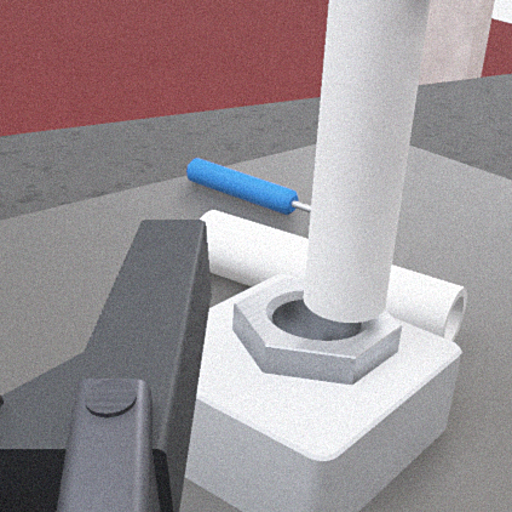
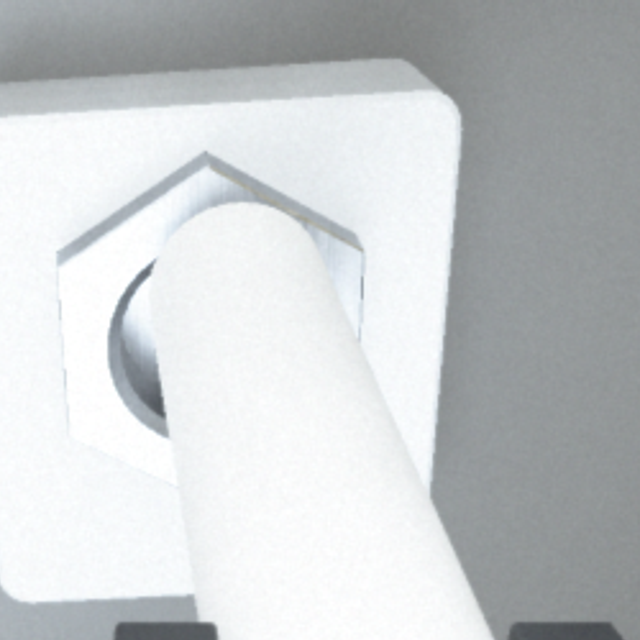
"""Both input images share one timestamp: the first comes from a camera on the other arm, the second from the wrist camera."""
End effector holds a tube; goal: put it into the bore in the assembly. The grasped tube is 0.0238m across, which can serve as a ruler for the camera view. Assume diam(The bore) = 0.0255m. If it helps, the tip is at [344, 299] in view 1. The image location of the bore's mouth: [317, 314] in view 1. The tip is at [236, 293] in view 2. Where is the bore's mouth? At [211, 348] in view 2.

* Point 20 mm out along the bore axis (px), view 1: [325, 249]
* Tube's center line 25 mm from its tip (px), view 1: [353, 221]
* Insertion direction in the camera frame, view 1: [-0.09, 0.89, 0.46]
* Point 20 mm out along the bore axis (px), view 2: [221, 400]
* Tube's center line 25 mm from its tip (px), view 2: [259, 370]
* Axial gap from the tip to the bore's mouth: 2.8 mm
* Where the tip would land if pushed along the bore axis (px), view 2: [234, 286]
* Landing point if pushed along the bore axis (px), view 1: [343, 308]

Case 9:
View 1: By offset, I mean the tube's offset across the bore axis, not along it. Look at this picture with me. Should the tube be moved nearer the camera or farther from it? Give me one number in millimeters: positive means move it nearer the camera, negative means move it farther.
+5.4 mm

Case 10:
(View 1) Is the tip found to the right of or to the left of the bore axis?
Right

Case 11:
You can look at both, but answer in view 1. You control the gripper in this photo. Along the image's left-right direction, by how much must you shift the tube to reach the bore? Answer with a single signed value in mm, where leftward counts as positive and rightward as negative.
+7.2 mm

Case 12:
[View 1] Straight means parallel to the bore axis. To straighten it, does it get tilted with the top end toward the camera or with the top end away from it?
Top away

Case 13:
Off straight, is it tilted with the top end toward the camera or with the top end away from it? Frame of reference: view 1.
Top toward
